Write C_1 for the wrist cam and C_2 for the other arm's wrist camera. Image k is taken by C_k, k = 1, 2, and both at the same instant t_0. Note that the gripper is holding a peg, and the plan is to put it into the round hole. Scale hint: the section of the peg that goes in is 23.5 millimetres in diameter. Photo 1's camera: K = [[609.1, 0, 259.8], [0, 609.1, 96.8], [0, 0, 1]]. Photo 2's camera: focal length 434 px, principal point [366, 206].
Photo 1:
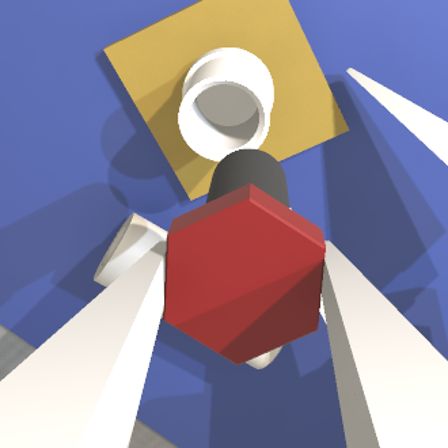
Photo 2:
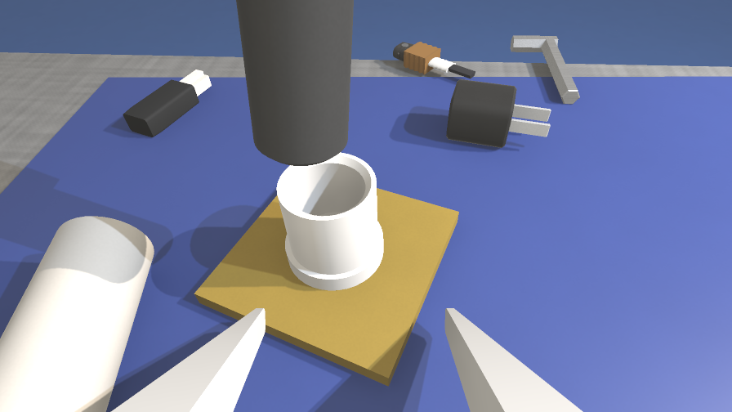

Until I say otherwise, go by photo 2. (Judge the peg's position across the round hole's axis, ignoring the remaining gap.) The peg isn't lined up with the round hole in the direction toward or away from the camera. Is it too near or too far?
Too near
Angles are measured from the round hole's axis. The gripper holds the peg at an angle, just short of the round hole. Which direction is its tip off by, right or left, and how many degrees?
Left, 6 degrees
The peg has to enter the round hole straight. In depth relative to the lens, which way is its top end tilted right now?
Away from the lens
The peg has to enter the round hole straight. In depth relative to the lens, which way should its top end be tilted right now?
Toward the lens
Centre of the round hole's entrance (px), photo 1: [224, 119]
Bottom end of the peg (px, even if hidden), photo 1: [249, 182]
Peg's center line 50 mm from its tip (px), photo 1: [245, 251]
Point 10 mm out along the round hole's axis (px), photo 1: [222, 130]
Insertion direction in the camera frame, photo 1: [0.00, -0.31, 0.95]
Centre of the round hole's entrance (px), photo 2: [326, 183]
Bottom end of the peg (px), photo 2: [301, 143]
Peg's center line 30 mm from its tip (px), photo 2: [296, 22]
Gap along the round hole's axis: 27 mm
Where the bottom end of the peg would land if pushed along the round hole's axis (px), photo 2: [314, 216]
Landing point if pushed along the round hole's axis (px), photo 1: [250, 149]
